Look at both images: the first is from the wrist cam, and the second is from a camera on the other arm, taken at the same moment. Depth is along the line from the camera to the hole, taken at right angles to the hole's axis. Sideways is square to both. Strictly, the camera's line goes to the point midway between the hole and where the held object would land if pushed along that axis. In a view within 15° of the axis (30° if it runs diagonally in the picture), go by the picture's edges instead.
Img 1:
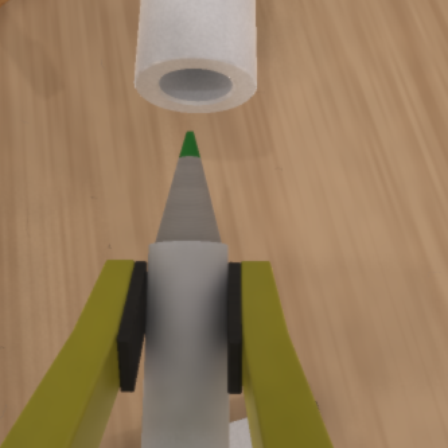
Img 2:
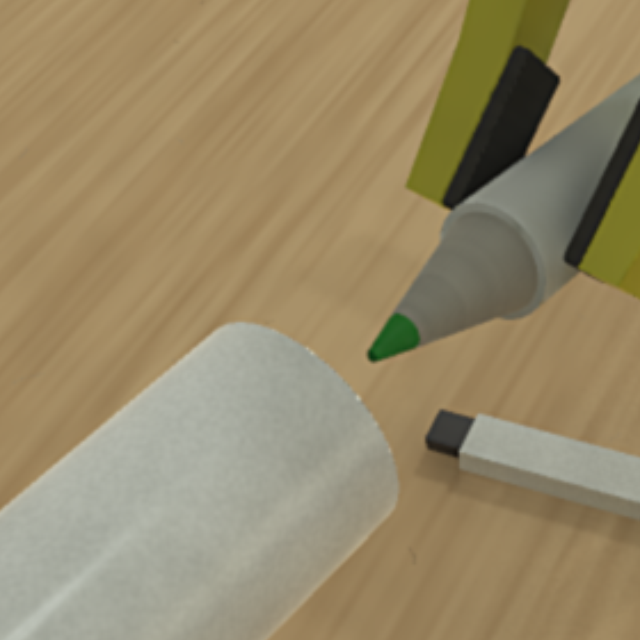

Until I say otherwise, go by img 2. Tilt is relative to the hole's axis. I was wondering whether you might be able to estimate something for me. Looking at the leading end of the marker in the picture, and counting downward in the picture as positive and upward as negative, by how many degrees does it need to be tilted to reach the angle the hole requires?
+4°
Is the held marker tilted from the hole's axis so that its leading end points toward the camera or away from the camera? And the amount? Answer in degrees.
6° toward
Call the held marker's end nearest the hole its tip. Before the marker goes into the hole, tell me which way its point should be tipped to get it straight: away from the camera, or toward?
Away
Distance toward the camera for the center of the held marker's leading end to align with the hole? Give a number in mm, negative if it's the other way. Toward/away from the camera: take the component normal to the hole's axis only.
-1.8
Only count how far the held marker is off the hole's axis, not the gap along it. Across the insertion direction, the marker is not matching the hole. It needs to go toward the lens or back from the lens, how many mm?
Back from the lens, 1.8 mm.
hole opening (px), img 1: [195, 87]
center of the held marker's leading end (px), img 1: [190, 131]
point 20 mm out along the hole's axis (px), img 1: [193, 173]
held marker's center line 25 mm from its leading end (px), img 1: [188, 254]
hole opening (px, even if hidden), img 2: [302, 424]
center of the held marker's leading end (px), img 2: [371, 356]
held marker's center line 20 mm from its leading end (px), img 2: [475, 275]
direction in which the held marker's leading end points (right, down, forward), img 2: [-0.60, 0.54, -0.59]
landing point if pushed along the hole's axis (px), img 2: [306, 417]
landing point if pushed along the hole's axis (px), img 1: [191, 84]
